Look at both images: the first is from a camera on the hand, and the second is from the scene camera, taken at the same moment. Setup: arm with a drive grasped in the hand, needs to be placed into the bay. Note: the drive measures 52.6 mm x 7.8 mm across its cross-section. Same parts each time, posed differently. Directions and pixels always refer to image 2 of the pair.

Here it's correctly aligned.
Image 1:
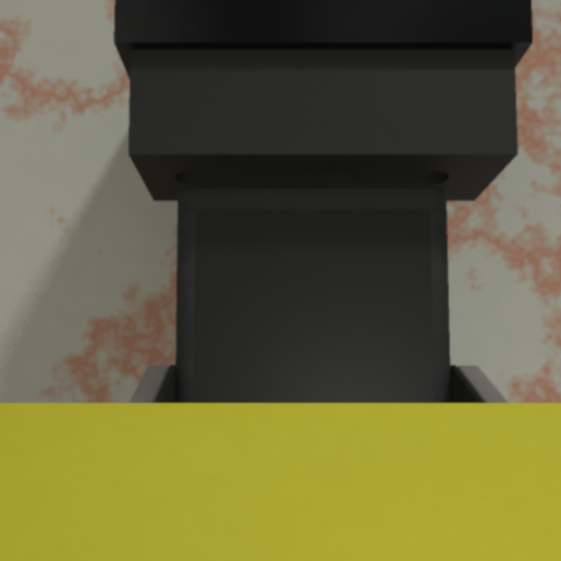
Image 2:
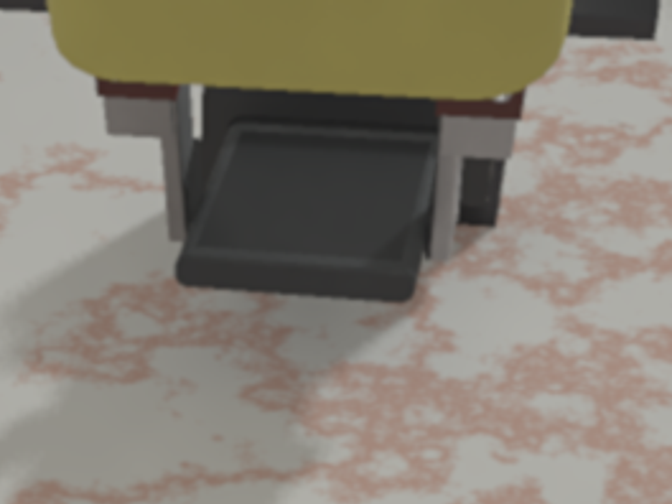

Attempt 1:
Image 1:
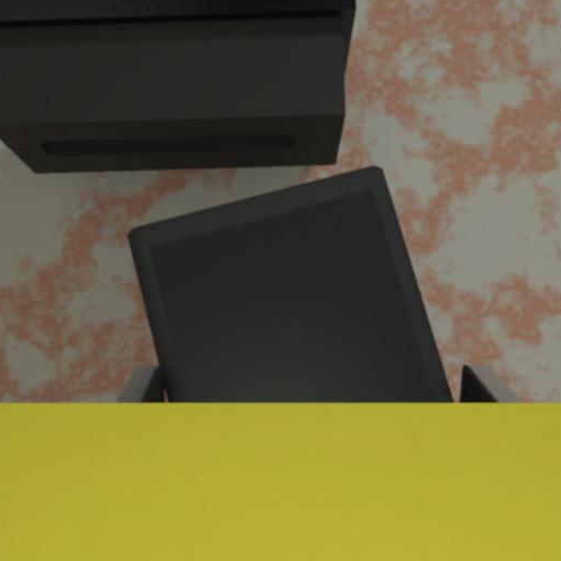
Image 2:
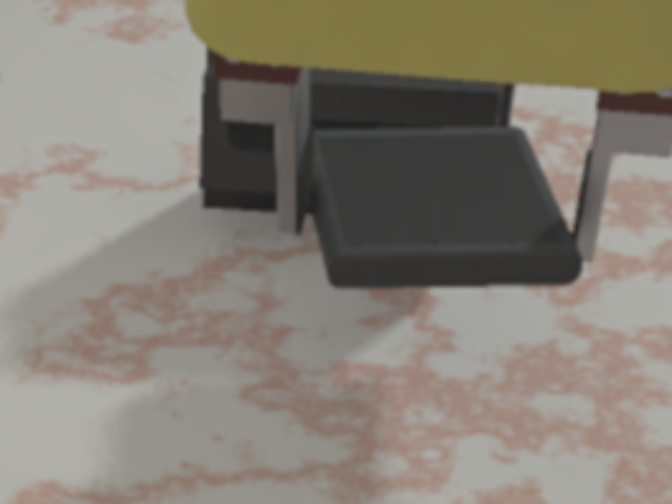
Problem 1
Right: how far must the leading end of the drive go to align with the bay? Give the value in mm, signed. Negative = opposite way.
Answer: -17

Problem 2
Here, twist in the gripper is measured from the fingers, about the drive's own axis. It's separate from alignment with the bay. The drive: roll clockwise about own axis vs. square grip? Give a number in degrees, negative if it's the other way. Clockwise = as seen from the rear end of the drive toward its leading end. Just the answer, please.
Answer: 0

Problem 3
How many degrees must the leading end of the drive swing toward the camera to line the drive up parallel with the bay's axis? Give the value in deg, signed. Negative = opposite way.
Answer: 6

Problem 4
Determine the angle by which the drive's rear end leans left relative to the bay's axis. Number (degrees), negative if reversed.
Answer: -13
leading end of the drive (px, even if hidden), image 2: x=410, y=143
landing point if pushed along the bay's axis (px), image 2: x=418, y=117
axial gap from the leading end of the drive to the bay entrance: 15 mm

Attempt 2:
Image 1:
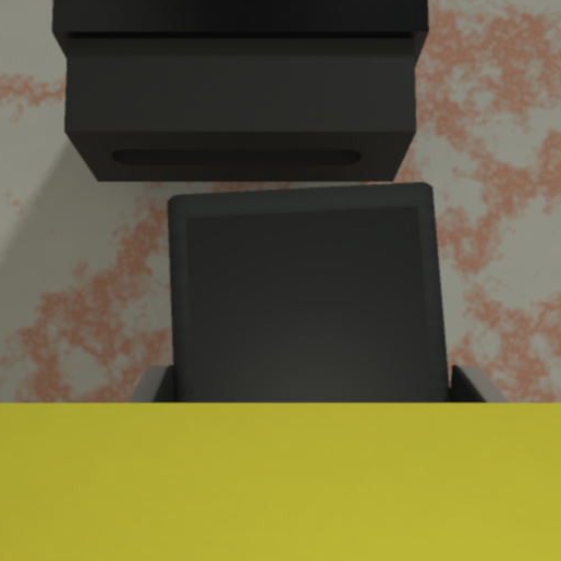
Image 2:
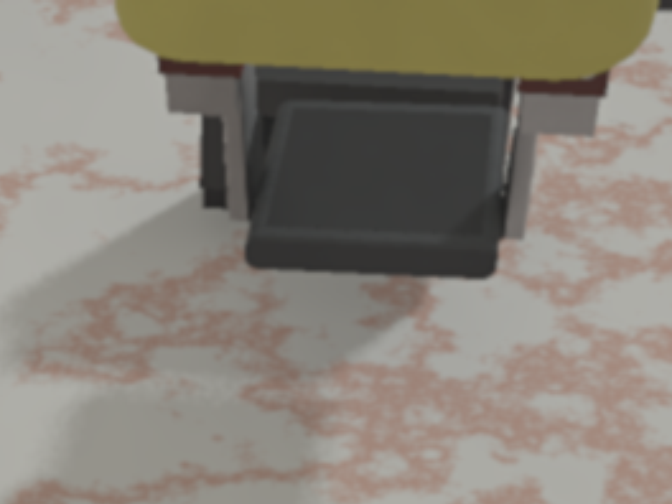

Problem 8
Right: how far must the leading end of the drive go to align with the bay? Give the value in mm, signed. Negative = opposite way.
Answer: -11

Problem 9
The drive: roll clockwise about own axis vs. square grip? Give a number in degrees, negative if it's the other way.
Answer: 0

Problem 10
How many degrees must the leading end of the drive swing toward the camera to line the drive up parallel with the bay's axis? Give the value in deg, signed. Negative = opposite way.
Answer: 1

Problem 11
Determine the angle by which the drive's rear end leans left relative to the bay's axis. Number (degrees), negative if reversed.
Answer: -3
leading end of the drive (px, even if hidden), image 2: x=391, y=118
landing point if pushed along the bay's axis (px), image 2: x=398, y=96
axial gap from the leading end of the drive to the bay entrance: 12 mm
